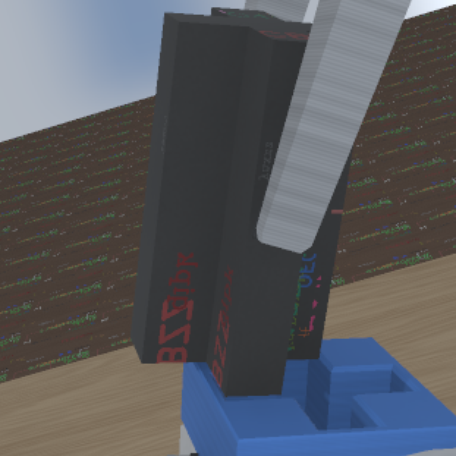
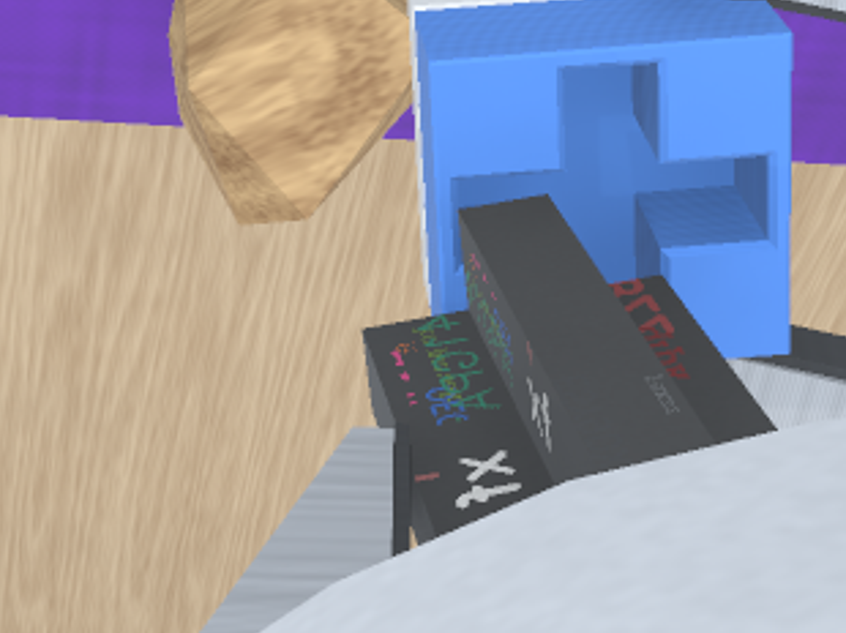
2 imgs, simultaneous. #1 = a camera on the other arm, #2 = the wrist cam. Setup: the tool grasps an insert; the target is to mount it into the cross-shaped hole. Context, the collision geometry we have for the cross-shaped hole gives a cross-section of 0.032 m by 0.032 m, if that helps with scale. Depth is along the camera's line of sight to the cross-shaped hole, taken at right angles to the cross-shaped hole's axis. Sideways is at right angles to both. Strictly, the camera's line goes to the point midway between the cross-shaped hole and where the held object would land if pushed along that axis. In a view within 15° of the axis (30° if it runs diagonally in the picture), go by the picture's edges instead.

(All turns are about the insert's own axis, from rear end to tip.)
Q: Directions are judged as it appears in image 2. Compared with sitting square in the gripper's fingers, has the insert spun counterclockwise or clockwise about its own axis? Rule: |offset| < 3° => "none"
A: counterclockwise

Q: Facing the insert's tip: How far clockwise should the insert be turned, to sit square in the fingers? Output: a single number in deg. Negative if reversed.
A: -6

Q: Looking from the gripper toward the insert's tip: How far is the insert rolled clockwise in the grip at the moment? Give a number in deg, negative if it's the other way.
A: -6

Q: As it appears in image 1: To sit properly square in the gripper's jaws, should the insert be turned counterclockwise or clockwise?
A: clockwise
